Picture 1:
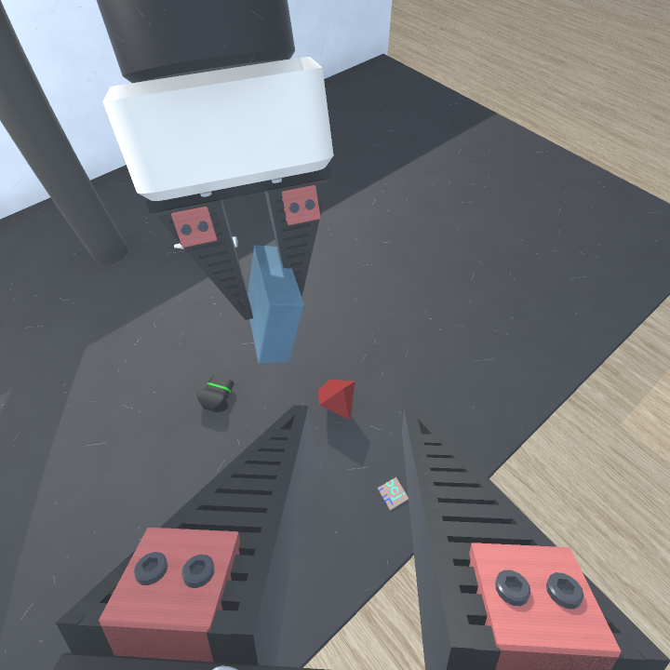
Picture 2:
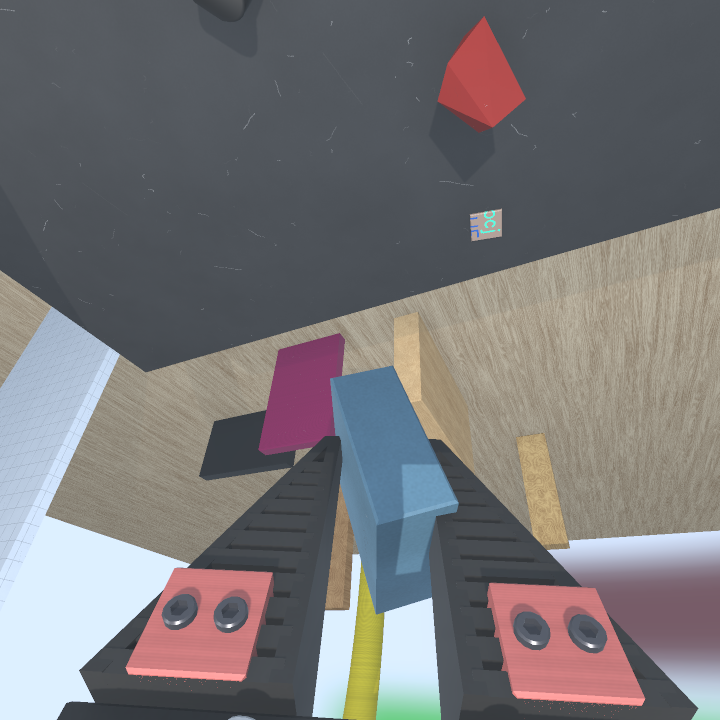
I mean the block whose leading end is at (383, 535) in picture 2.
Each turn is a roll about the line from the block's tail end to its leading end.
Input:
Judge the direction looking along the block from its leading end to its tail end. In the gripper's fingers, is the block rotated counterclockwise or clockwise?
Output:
Clockwise
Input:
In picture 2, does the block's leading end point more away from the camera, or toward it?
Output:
Away
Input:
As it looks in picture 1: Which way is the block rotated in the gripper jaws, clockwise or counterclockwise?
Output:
Clockwise
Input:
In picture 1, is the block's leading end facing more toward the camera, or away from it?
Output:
Toward
